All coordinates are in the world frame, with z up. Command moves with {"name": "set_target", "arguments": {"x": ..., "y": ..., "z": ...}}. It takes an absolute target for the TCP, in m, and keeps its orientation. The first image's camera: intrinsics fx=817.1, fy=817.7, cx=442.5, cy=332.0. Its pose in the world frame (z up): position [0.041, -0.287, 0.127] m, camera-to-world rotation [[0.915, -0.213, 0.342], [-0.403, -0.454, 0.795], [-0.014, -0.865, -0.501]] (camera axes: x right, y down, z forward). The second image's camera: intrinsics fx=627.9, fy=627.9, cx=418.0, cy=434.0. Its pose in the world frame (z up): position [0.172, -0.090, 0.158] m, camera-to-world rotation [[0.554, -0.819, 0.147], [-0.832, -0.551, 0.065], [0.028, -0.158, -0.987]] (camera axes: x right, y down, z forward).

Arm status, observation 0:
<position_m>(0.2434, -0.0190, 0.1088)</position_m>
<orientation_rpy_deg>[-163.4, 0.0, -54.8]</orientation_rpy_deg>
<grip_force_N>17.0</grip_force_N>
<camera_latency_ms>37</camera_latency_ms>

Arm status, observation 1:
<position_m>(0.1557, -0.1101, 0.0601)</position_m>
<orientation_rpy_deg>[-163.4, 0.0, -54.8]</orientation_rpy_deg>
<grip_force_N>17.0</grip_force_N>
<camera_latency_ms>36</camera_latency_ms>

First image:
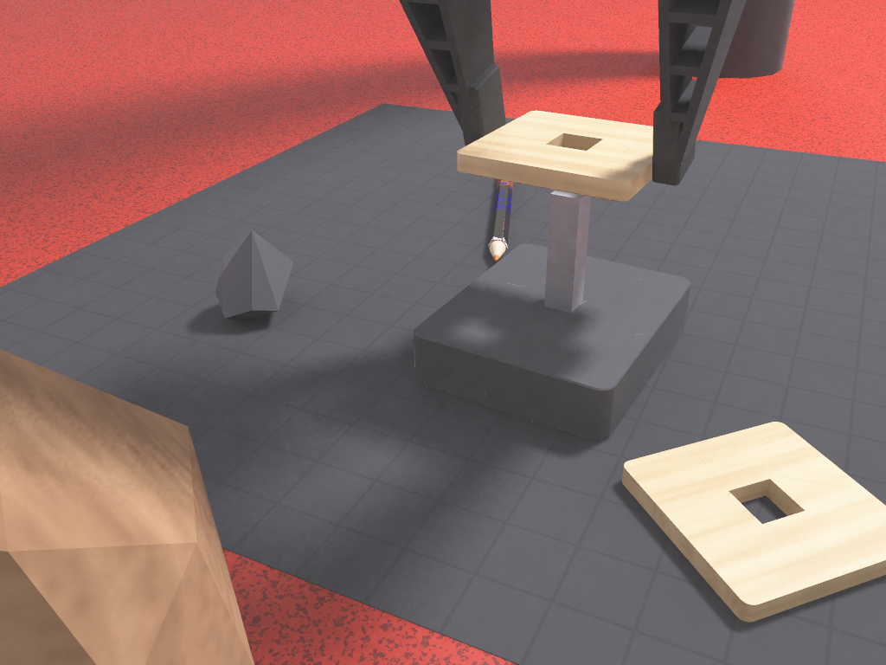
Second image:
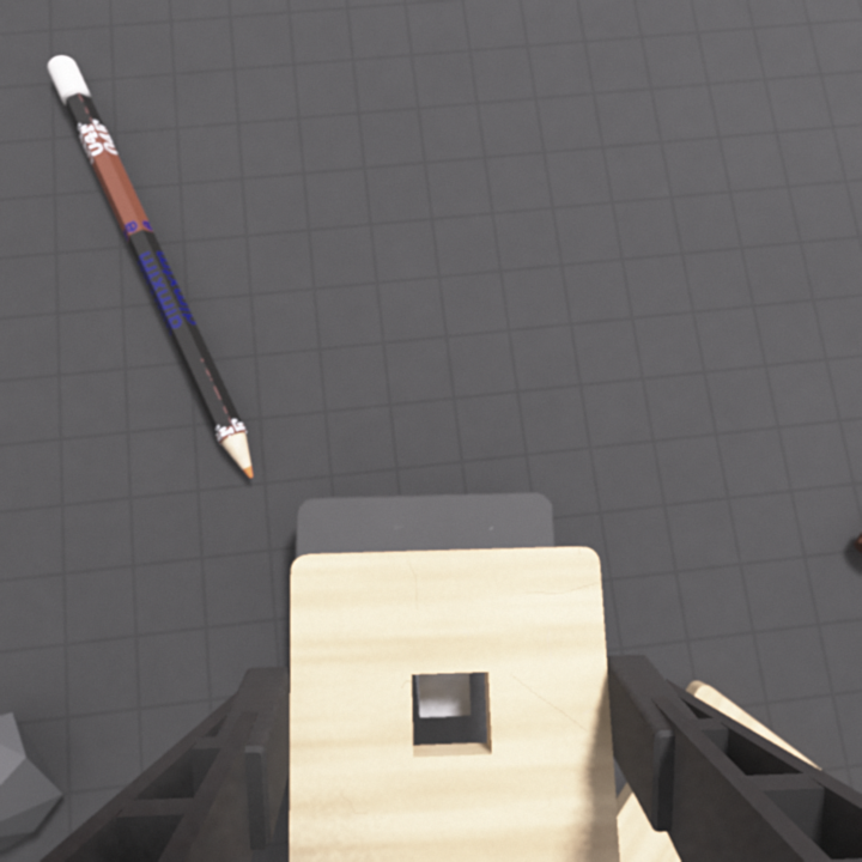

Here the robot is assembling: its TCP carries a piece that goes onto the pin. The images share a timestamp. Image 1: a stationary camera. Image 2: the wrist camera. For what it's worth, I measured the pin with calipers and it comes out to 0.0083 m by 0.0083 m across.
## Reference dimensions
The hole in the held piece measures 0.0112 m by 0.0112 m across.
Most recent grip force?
17.0 N
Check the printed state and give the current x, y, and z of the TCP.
(0.1557, -0.1101, 0.0601)
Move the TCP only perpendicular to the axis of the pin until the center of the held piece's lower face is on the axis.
{"name": "set_target", "arguments": {"x": 0.1558, "y": -0.1100, "z": 0.0601}}
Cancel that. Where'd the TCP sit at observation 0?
(0.2434, -0.0190, 0.1088)
